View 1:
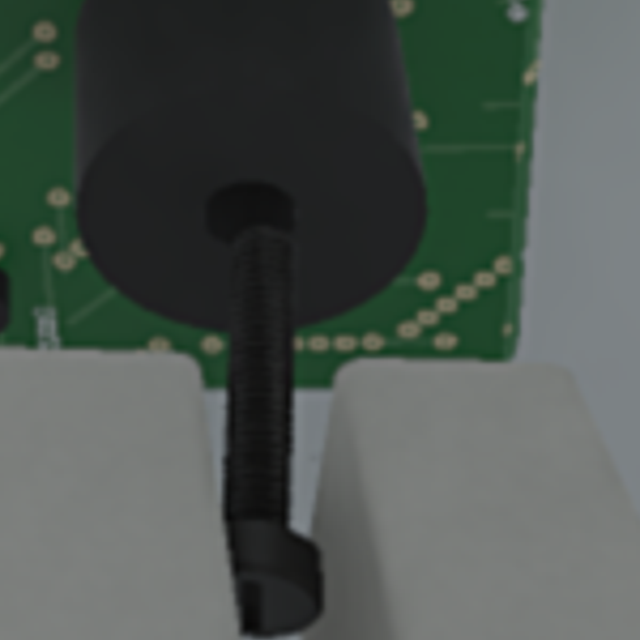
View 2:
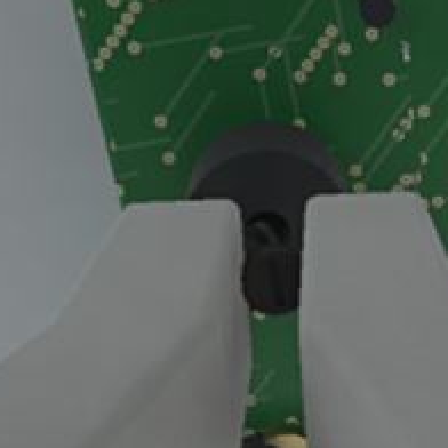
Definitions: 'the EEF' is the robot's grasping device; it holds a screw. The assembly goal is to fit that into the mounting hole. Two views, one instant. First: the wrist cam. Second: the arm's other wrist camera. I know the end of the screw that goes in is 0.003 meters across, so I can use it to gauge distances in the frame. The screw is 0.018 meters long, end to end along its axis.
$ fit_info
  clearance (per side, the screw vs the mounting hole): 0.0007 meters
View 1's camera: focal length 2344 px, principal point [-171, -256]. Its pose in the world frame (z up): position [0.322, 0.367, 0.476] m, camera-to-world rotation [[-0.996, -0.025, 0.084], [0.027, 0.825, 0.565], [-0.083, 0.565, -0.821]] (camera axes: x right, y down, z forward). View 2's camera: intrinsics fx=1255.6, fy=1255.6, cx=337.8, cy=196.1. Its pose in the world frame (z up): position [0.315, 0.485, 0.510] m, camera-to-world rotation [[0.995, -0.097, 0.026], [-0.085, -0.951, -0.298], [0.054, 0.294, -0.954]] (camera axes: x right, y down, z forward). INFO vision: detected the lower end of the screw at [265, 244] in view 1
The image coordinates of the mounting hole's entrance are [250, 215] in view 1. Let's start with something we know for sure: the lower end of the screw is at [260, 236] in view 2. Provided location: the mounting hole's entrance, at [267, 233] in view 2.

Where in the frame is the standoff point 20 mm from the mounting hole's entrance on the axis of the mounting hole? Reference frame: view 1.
[282, 583]
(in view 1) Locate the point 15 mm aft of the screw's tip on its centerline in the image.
[255, 538]
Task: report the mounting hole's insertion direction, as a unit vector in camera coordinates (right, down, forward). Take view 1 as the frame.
[0.08, -0.56, 0.82]
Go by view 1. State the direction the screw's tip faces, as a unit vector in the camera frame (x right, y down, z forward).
[0.17, -0.65, 0.74]
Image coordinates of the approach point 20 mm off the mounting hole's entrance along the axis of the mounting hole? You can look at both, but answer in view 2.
[267, 313]
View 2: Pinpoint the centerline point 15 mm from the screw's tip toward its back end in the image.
[273, 273]
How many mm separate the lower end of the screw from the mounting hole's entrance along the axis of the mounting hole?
1.6 mm
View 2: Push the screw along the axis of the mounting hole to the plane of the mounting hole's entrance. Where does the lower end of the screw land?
[260, 231]
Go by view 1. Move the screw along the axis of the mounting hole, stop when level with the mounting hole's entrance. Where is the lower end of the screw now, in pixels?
[263, 219]
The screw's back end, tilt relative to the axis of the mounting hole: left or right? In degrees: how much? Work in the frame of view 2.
right, 4°
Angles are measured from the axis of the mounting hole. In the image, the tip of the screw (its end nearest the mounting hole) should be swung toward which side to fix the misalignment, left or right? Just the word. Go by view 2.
right
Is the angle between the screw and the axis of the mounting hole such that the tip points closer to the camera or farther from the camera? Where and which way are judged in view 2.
farther
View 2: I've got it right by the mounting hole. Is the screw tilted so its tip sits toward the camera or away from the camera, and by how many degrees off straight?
Tip away from the camera, 7°
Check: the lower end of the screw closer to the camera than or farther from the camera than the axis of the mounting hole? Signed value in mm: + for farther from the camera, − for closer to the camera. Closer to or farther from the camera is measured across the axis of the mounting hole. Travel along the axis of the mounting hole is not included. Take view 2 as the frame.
-0.2
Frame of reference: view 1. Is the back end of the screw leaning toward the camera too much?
No
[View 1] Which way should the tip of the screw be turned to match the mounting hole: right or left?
Left
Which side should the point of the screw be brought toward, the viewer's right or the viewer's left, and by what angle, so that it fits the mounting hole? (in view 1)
The viewer's left, 6°
